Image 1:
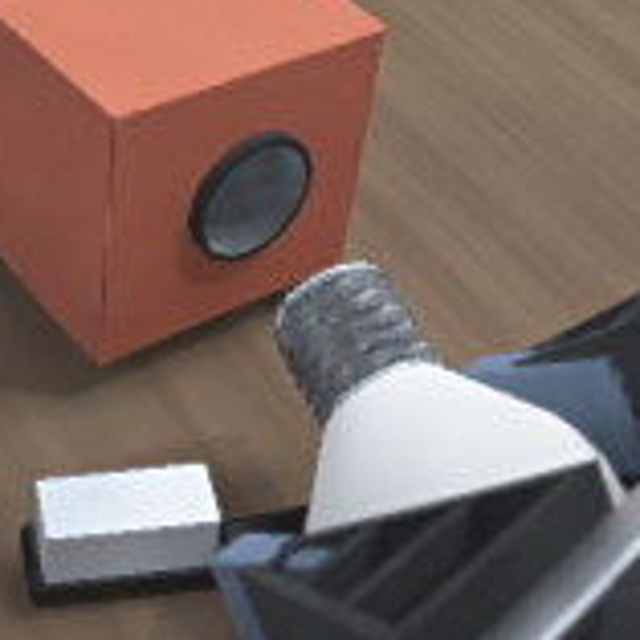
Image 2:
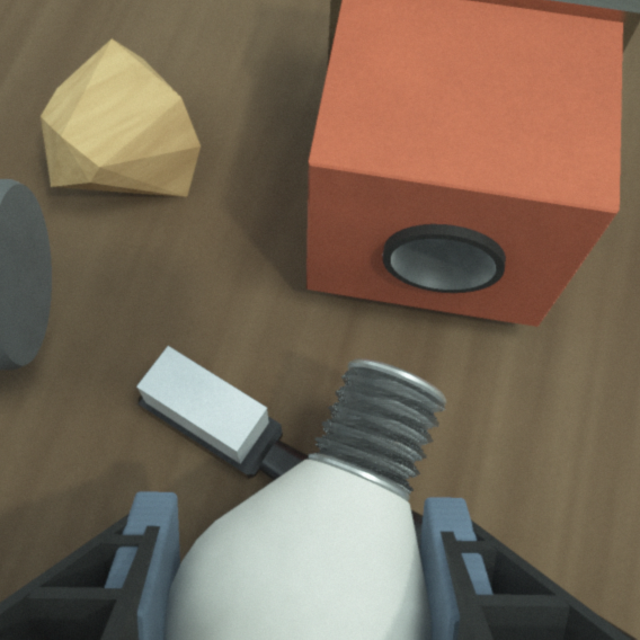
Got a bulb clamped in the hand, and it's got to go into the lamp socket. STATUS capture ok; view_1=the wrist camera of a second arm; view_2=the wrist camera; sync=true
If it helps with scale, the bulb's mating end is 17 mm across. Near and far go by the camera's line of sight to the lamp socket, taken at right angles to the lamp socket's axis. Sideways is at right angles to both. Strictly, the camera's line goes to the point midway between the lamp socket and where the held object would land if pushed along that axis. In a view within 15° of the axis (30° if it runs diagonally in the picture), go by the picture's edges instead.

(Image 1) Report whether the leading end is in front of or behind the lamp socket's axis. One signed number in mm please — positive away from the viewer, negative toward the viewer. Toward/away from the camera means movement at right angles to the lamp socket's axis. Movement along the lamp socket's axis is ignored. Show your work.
Image 1: leading end at (329, 306), lamp socket at (256, 201)
Image 2: leading end at (397, 380), lamp socket at (442, 265)
Let g be the gap along the axis, d the offset away from image 1's camera, and s the offset downward in image 1
s ≈ 3.6 mm
In image 1 it looks 15.6 mm out along the axis: 0.82 g + 0.58 d - 0.01 s = 15.6
In image 2 it looks -4.8 mm across the axis (right is positive): 0.57 d - 0.82 s = -4.8
Solving: g = 21.4 mm, d = -3.2 mm
So: -3.2

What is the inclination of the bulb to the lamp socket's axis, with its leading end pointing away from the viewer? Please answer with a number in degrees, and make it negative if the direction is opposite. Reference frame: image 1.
3

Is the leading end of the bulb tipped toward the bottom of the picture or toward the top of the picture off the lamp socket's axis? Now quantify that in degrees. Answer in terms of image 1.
Up, 15°

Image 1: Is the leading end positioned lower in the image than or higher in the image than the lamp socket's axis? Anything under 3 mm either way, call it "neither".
Lower
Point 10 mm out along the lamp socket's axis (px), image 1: (302, 242)
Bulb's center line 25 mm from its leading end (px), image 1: (416, 465)
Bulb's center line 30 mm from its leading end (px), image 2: (323, 565)
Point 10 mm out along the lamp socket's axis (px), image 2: (436, 319)
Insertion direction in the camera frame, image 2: [0.17, -0.90, 0.40]
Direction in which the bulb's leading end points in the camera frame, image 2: [0.39, -0.88, 0.26]
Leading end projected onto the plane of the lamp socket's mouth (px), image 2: (414, 261)
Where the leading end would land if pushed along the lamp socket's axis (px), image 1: (228, 212)

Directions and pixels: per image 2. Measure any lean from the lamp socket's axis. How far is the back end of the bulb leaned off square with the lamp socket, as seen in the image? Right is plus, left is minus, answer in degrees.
-14°

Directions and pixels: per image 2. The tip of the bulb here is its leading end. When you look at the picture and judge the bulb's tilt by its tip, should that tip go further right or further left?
The tip should go further left.
